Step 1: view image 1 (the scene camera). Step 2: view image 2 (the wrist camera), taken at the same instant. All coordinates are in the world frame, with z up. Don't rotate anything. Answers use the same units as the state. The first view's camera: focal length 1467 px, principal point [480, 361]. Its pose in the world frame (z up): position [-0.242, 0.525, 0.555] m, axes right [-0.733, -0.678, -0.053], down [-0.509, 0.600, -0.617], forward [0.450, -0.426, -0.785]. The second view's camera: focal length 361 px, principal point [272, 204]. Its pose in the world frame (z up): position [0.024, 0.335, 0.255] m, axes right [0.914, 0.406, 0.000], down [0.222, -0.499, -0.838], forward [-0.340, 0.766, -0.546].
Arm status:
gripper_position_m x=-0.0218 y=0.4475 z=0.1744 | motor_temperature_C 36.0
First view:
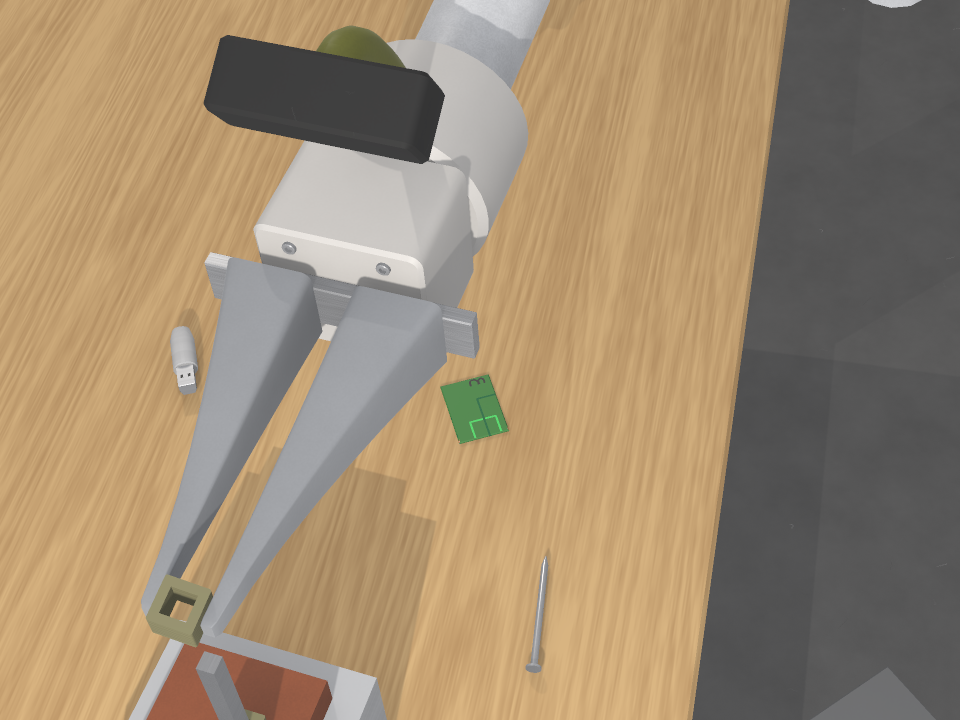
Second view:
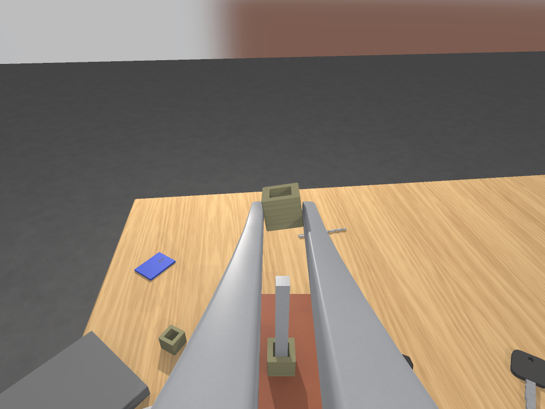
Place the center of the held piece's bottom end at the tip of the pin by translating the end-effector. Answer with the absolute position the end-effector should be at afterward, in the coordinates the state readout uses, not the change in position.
x=-0.0216 y=0.4459 z=0.1425
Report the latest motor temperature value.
36.0 C
